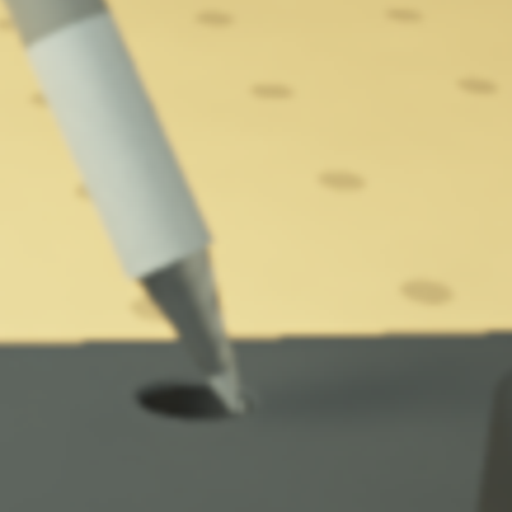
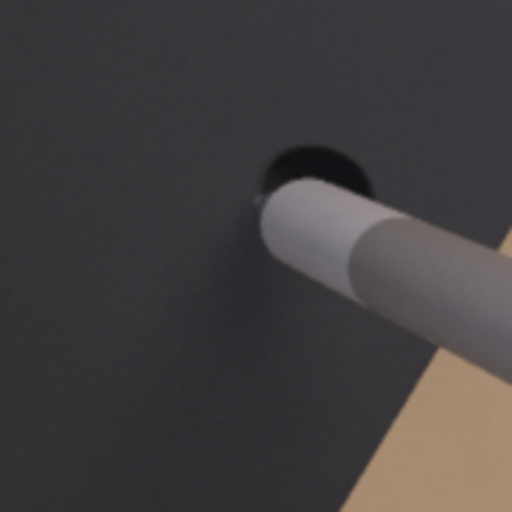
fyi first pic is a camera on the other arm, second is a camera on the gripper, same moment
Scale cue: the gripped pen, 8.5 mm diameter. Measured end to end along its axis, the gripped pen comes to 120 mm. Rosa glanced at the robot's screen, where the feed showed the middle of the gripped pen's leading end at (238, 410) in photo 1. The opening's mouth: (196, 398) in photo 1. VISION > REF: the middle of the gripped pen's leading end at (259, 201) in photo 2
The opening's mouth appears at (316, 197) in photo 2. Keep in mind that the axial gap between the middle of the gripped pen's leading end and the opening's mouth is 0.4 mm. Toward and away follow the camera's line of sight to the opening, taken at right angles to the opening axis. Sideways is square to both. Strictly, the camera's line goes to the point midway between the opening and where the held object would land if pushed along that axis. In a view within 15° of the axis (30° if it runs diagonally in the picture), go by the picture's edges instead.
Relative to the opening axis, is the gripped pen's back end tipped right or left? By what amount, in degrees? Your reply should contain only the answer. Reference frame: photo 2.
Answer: right, 19°
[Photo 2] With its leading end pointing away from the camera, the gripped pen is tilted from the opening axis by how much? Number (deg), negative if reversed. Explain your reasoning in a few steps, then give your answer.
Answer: Leading end at (259, 201)
50 mm back along its center line: (466, 298)
If it were straight, that would be at (139, 454)
The difference has a component of 214.2 px towards the camera
At about 11.78 px/mm, that's 214.2 / 11.78 = 18.2 mm
Its back end leans asin(18.2 / 50) = 21° that way, so its leading end points away from the camera
=> 21
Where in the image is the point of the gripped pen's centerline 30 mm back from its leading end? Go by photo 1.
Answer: (99, 100)
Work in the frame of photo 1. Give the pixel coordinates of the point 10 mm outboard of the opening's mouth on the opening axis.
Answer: (200, 292)
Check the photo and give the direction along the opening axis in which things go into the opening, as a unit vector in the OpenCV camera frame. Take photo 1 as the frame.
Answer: [-0.02, 0.95, 0.32]
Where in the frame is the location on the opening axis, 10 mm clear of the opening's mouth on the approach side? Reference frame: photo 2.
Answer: (301, 235)
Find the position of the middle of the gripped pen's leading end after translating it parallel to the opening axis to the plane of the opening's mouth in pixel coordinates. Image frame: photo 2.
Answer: (260, 199)
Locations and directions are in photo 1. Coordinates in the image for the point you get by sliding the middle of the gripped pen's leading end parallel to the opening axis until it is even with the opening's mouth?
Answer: (238, 414)
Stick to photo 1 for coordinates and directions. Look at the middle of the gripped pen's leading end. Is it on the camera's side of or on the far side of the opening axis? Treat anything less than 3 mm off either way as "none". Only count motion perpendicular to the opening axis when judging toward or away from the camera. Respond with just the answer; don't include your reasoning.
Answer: camera's side
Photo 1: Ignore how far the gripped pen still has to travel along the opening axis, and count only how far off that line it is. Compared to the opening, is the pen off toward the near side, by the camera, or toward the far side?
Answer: Toward the near side, 3.8 mm.
